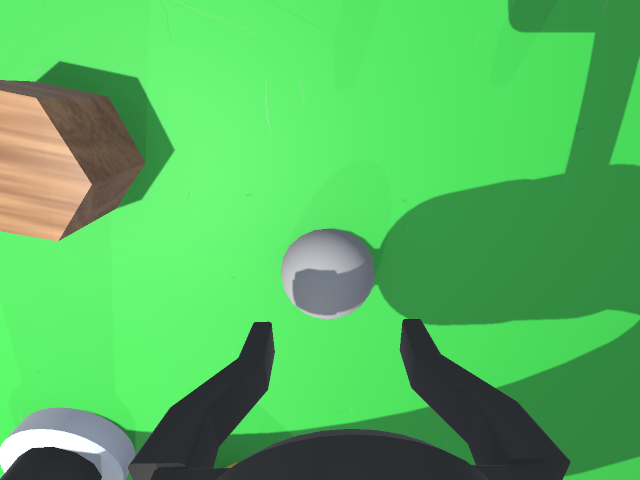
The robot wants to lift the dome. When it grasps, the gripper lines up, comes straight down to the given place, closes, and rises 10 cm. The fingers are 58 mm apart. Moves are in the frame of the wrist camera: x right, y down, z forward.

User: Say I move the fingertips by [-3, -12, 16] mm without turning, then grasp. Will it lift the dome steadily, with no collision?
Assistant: No

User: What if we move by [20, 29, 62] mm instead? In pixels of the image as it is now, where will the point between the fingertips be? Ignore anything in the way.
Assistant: [363, 353]

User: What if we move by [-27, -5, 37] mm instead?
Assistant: [286, 309]

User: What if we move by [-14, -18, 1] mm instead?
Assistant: [307, 297]
